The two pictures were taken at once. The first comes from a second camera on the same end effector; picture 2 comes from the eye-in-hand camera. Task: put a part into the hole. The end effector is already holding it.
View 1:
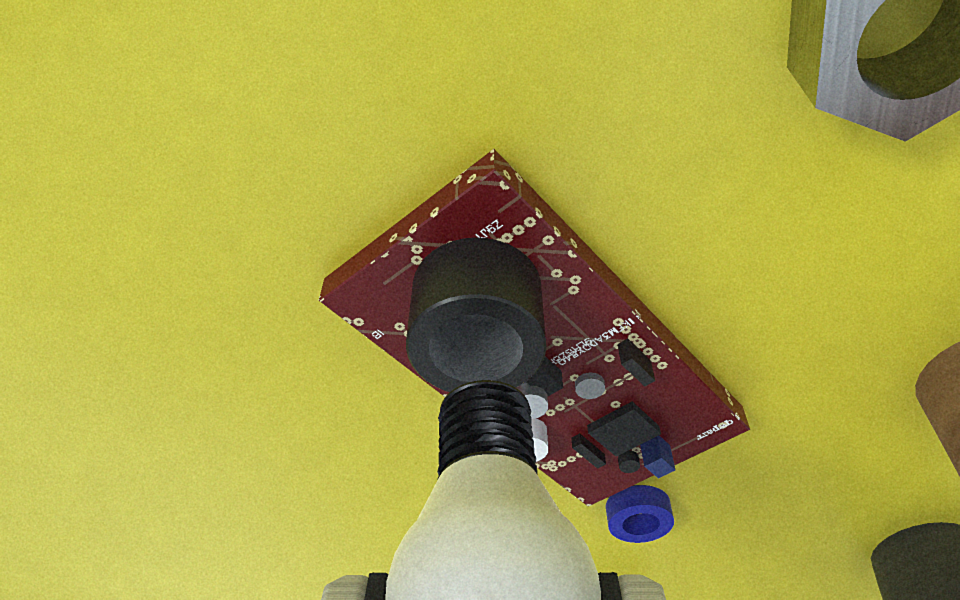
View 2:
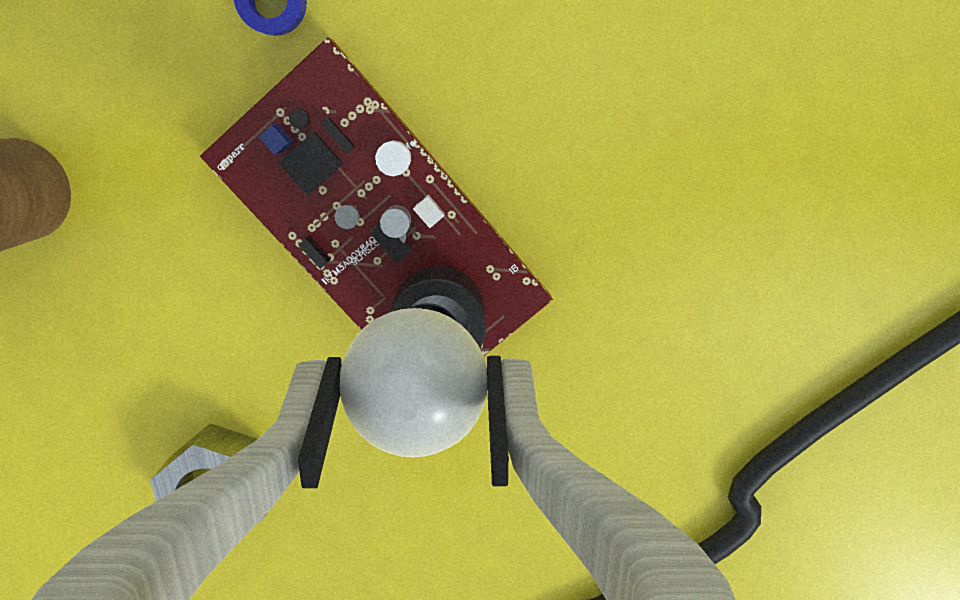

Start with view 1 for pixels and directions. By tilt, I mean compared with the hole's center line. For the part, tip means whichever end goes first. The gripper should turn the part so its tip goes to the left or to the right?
So the tip goes to the right.
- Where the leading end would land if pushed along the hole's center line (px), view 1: (484, 358)
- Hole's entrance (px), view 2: (436, 327)
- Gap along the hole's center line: 10.9 mm
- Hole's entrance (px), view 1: (476, 350)
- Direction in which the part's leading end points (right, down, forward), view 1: [-0.03, -0.64, 0.76]

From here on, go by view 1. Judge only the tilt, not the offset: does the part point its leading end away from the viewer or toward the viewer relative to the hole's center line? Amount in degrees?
0°
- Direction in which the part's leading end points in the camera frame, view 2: [0.02, -0.24, 0.97]

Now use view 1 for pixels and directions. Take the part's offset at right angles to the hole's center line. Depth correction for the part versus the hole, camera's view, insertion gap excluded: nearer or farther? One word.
nearer
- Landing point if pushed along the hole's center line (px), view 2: (430, 319)
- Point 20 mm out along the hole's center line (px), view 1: (474, 449)
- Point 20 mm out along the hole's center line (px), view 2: (433, 355)
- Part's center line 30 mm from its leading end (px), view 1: (493, 597)
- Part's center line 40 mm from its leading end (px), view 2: (408, 403)
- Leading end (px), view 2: (428, 333)
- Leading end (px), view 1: (484, 409)

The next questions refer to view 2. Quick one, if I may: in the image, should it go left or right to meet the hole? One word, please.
right

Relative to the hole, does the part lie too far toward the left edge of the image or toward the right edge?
It lies too far toward the left edge.

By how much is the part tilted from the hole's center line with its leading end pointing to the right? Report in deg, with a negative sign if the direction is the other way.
+2

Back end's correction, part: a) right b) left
a
